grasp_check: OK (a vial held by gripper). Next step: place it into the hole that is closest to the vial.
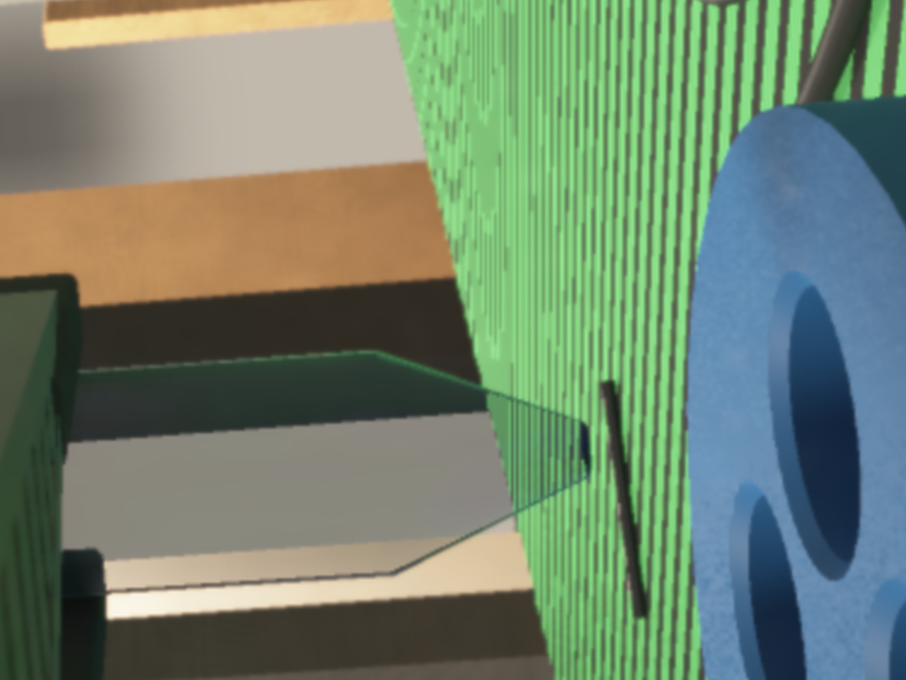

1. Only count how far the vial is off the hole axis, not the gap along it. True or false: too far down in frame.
True
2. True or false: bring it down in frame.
False
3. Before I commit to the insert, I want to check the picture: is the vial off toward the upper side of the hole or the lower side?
It's off toward the lower side in the picture.
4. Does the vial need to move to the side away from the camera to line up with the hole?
Yes
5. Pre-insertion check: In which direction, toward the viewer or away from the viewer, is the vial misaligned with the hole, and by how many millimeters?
Toward the viewer, 1.1 mm
